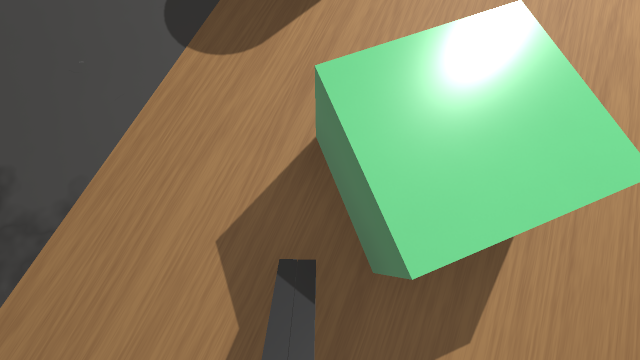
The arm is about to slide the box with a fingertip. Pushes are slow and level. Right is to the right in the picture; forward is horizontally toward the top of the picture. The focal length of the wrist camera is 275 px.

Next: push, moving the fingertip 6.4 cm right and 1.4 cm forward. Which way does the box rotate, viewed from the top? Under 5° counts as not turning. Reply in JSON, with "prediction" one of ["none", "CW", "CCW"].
{"prediction": "CCW"}

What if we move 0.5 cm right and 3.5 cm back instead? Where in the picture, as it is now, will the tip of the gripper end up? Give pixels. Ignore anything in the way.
[307, 351]

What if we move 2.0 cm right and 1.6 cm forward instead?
[335, 242]
